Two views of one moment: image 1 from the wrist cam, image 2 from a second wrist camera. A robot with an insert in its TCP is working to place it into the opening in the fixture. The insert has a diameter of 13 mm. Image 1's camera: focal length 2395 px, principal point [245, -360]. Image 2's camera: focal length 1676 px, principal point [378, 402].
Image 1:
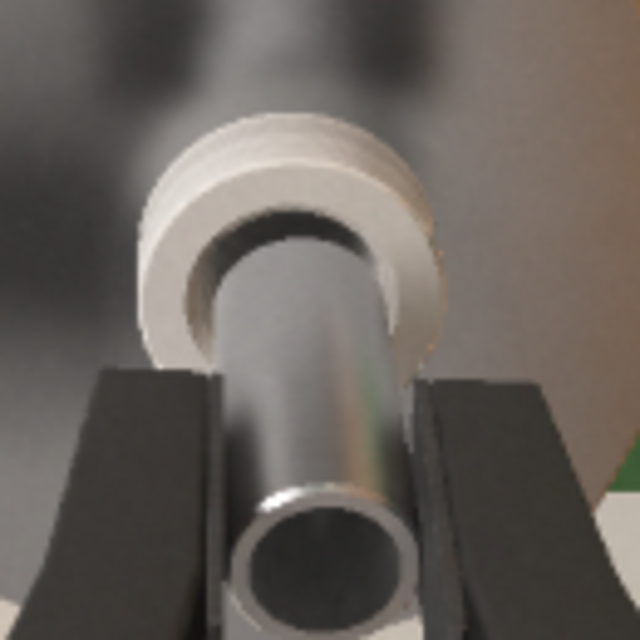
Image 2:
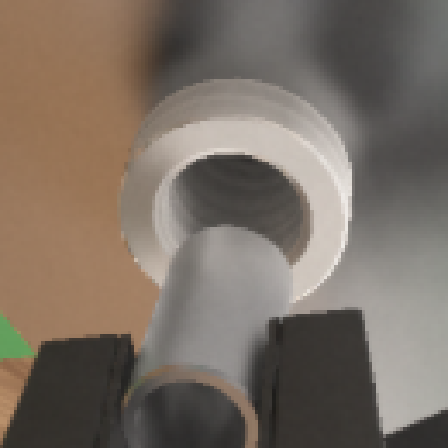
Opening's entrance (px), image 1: [292, 301]
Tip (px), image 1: [299, 312]
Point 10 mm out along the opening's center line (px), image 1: [298, 371]
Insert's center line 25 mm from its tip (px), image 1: [322, 541]
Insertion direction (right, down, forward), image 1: [-0.03, -0.25, 0.97]
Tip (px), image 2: [230, 283]
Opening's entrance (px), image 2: [232, 219]
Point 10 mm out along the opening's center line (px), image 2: [222, 270]
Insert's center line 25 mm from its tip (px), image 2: [195, 412]
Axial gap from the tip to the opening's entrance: 7.2 mm
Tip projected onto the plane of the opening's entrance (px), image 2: [237, 246]
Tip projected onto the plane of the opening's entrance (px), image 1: [295, 264]
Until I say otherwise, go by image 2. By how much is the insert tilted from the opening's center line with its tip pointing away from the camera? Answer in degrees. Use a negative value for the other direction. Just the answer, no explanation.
4
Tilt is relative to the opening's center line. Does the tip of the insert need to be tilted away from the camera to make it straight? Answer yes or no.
no
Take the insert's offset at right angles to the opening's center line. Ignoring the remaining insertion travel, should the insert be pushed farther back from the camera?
No.
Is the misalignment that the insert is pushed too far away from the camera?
Yes
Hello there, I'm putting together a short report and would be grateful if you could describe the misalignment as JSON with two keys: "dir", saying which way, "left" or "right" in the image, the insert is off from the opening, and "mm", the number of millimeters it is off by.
{"dir": "right", "mm": 1.0}
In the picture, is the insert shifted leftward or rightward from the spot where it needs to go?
It's shifted rightward.
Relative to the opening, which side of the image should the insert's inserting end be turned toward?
Left
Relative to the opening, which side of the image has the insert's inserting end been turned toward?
Right
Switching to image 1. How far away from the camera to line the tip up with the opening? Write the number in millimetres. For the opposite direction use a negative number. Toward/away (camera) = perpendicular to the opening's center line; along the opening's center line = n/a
3.2
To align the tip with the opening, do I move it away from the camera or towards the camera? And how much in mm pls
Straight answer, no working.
Away, 3.2 mm
